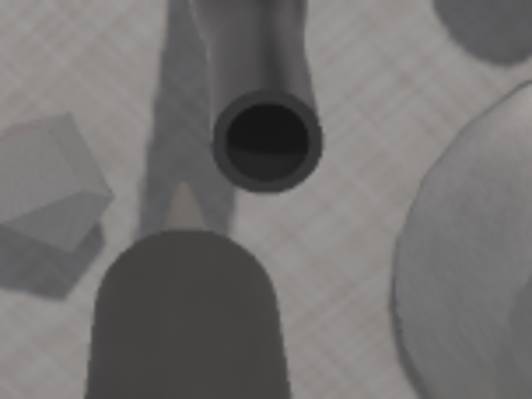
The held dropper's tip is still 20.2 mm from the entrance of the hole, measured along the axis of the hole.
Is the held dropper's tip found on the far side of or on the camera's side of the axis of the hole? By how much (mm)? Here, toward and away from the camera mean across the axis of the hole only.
camera's side, 2.6 mm
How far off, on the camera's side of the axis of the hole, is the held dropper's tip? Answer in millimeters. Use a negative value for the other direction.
2.6
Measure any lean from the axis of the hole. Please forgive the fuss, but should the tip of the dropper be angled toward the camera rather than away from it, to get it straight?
Yes
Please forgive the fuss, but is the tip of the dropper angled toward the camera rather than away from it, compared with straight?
No
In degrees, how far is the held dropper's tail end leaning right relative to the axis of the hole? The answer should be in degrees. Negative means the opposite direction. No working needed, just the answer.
1
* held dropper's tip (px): [183, 190]
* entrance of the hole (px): [267, 142]
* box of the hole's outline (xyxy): [225, 103, 309, 181]
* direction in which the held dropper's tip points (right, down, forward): [0.02, -0.23, 0.97]
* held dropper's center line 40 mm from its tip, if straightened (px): [183, 355]
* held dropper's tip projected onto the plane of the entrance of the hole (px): [183, 128]
